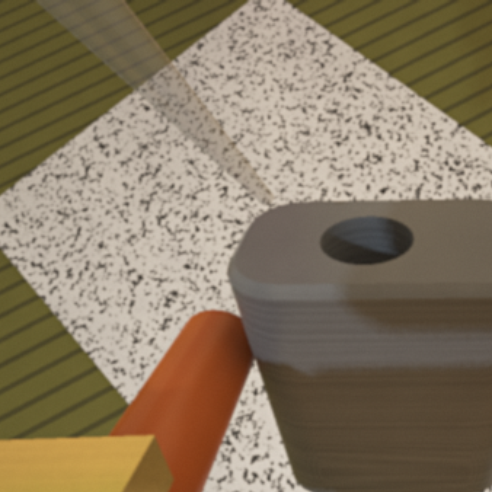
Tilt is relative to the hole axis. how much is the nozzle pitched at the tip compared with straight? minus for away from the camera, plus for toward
-10°
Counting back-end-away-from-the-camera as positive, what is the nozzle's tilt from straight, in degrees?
-10 degrees
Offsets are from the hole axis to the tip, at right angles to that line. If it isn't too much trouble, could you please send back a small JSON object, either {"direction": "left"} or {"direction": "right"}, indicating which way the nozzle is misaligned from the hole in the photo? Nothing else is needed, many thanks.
{"direction": "left"}
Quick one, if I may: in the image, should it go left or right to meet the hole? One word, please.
right
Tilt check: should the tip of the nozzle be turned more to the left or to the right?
left
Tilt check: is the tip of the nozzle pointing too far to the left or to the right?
right
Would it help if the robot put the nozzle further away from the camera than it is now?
Yes
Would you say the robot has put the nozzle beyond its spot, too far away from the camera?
No
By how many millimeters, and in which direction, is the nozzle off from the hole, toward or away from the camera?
2.8 mm toward the camera
